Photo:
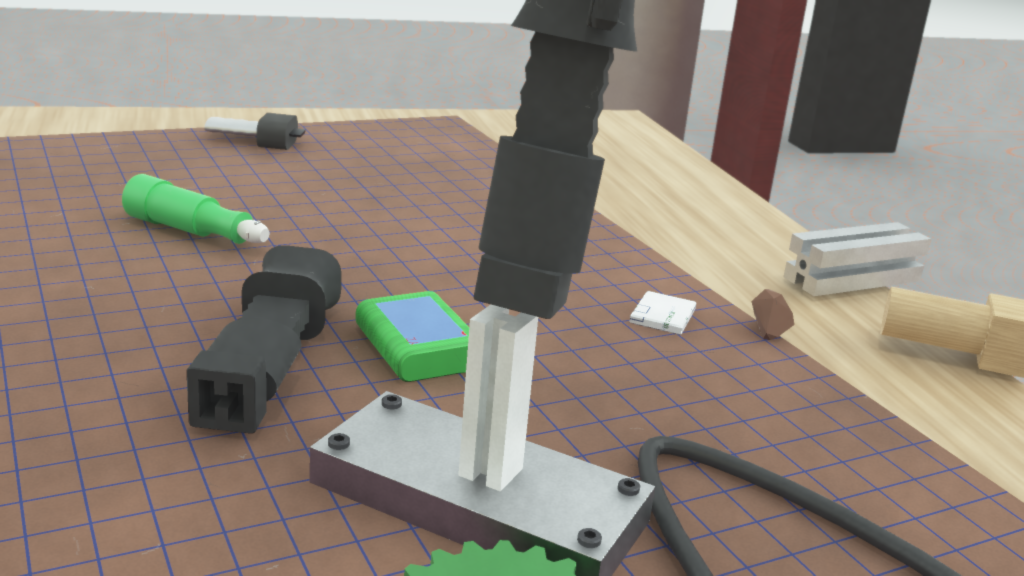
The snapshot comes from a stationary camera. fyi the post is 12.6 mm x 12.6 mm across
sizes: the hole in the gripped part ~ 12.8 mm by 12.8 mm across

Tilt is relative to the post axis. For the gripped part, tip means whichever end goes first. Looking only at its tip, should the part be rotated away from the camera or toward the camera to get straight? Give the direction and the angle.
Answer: Away from the camera, 10°
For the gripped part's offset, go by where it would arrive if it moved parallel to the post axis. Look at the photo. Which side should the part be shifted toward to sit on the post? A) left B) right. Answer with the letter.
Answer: A
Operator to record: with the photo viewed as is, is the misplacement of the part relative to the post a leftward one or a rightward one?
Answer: Rightward
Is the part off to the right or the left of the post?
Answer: It's off to the right.
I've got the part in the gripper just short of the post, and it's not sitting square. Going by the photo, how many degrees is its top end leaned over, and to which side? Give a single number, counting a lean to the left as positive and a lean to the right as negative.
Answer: -6°
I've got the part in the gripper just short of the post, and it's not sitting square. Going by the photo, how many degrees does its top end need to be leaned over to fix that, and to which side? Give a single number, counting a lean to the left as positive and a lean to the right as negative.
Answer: 6°
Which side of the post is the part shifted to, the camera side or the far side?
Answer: The camera side, 0.9 mm.
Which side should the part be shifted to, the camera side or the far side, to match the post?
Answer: The far side, 0.9 mm.
